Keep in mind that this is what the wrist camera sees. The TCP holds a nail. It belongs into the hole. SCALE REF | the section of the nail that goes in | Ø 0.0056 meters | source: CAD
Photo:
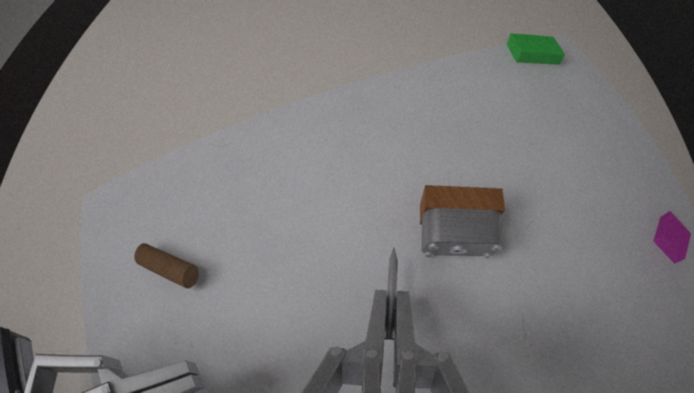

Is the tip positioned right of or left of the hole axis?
Left

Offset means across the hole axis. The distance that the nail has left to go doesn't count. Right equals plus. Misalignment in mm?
-39 mm

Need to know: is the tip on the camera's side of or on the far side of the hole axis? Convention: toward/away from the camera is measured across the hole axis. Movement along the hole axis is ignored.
Camera's side

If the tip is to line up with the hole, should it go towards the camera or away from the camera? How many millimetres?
Away, 10 mm
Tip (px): (393, 247)
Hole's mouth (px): (458, 251)
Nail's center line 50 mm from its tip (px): (389, 333)
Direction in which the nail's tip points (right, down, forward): [0.09, -0.90, 0.42]

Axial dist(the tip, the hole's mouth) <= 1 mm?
Yes
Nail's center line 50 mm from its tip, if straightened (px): (389, 333)
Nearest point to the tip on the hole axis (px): (458, 251)
